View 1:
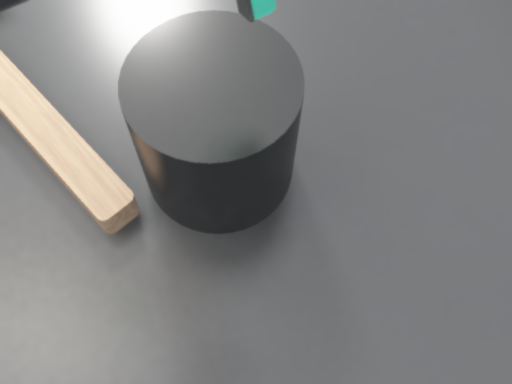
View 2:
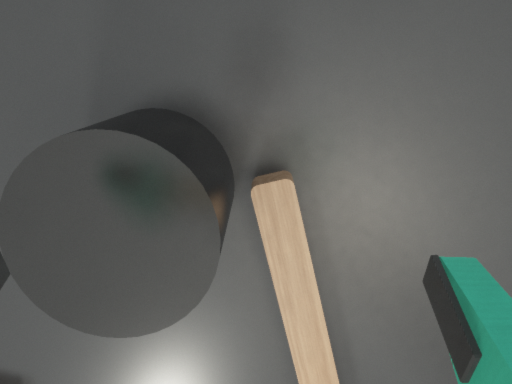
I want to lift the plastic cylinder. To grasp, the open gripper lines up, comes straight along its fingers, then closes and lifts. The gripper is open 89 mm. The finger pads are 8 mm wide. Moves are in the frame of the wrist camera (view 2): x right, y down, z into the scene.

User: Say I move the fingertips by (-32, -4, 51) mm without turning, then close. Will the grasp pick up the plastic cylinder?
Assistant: Yes.
